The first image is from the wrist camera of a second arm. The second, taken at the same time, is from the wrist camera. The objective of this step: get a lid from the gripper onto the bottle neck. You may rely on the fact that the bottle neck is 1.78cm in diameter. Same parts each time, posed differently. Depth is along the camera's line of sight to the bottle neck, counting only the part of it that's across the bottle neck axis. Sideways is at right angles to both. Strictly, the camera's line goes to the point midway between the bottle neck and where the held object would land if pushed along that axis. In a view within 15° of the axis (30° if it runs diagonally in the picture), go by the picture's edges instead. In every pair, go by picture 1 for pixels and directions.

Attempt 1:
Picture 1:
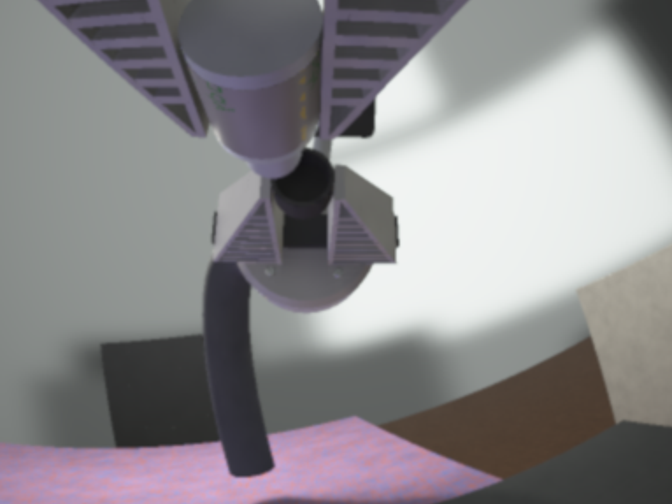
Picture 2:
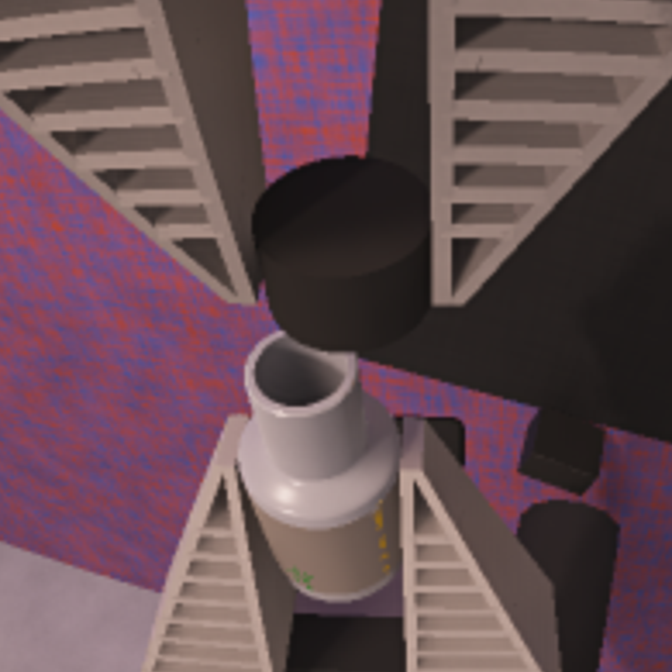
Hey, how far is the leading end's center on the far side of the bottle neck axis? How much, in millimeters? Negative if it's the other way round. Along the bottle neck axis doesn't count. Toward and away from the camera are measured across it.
-2.2
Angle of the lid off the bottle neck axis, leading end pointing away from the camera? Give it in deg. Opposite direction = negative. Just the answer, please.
0
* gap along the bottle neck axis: 16.6 mm

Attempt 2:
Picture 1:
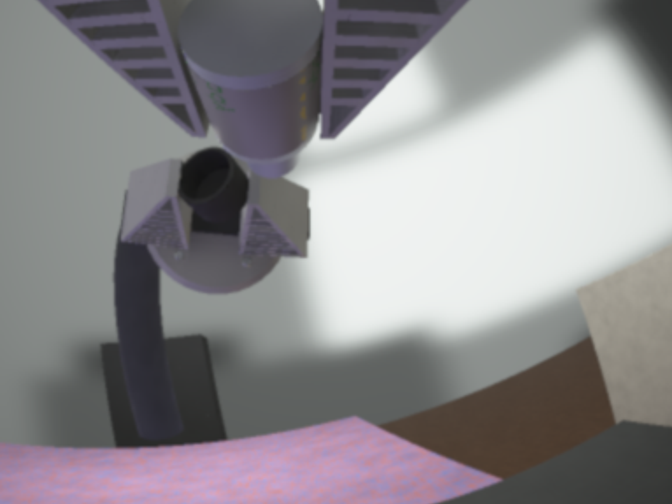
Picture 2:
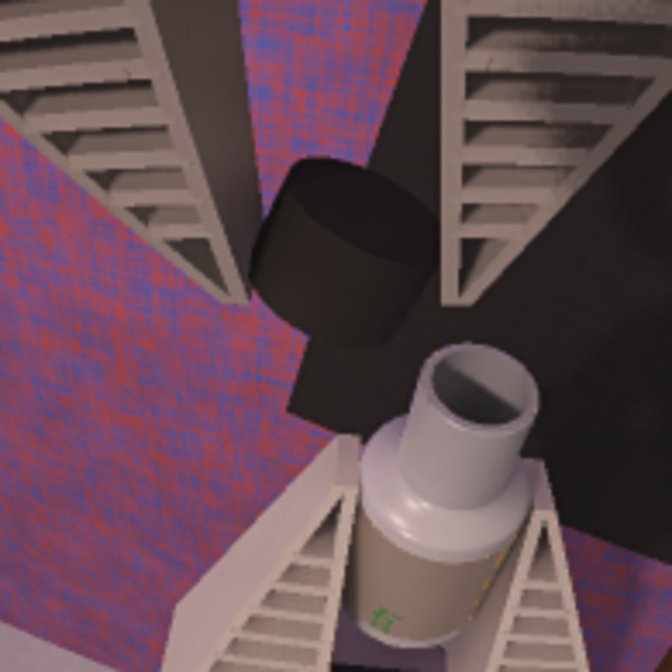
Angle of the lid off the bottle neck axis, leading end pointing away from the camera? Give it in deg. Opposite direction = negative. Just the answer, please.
15
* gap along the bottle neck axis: 9.7 mm

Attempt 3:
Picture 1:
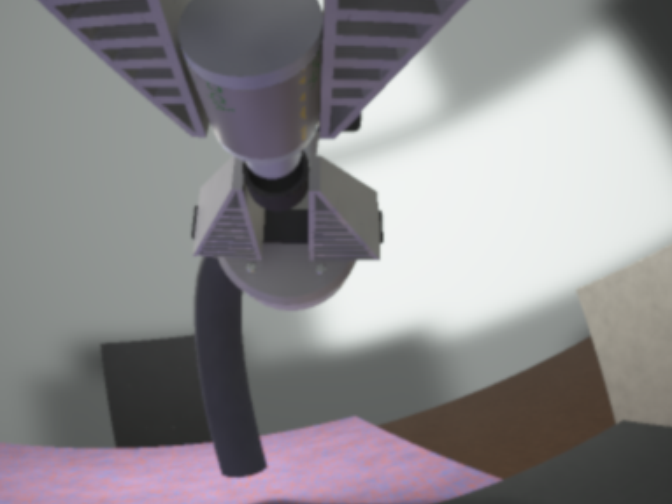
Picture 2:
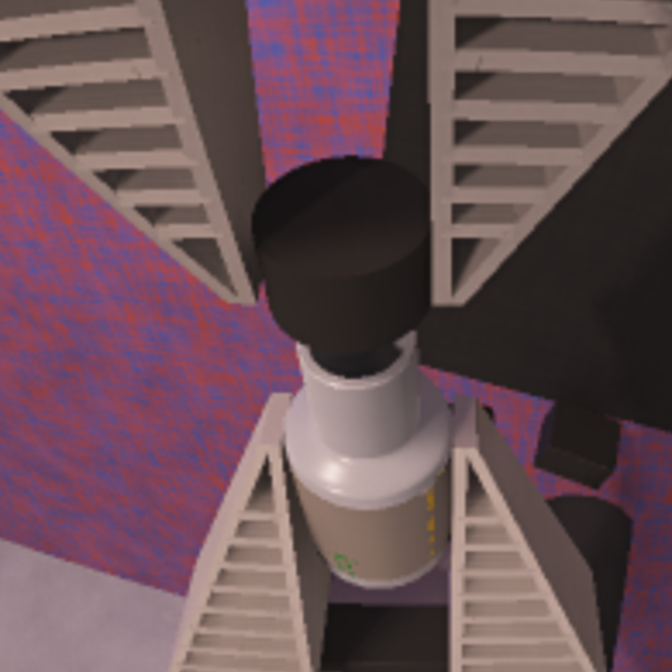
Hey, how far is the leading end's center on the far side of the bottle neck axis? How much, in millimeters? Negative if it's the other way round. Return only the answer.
0.0
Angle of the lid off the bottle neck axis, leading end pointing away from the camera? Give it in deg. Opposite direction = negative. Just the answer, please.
0
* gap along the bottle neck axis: 10.5 mm

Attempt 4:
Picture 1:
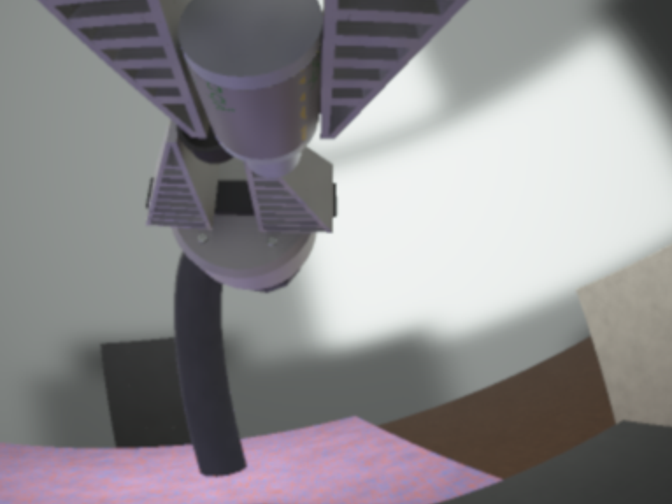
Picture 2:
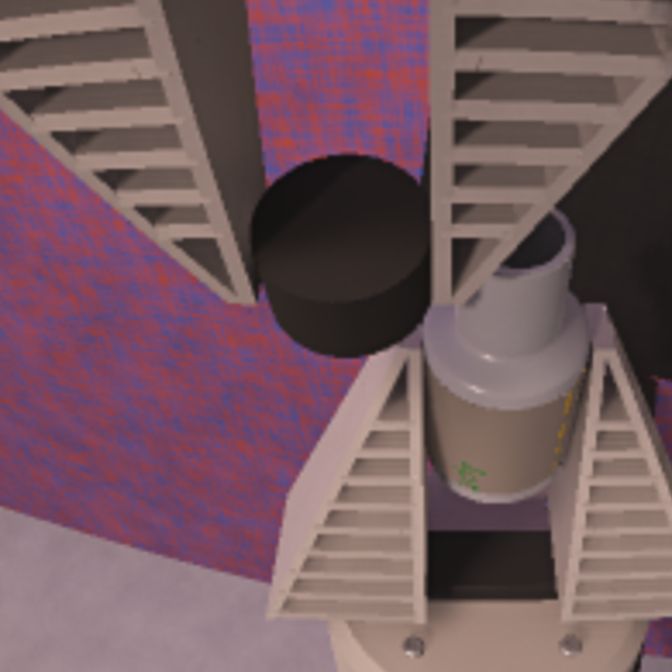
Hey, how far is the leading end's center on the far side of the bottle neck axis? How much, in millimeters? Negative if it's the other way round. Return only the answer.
20.1
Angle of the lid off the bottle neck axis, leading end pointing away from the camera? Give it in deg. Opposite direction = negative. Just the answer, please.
-8
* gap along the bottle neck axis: 1.9 mm

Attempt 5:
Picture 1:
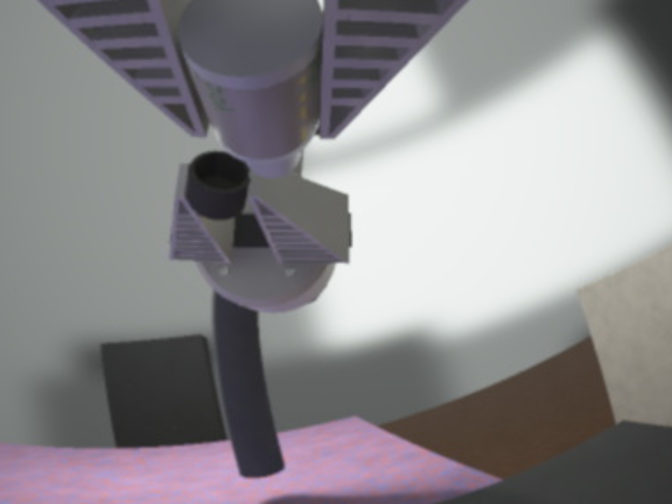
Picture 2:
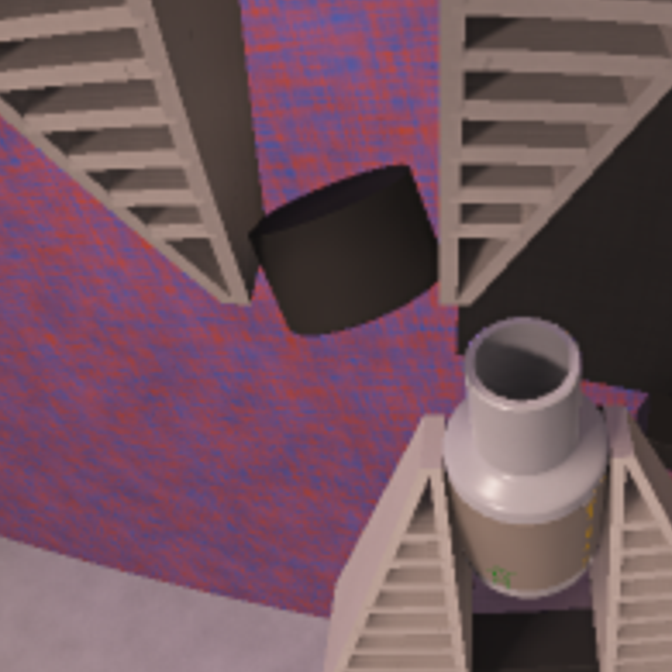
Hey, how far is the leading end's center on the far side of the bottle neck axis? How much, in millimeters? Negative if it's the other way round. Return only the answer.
8.6
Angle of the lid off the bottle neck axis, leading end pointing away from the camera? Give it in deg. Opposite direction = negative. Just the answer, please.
20
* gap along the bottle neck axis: 17.6 mm
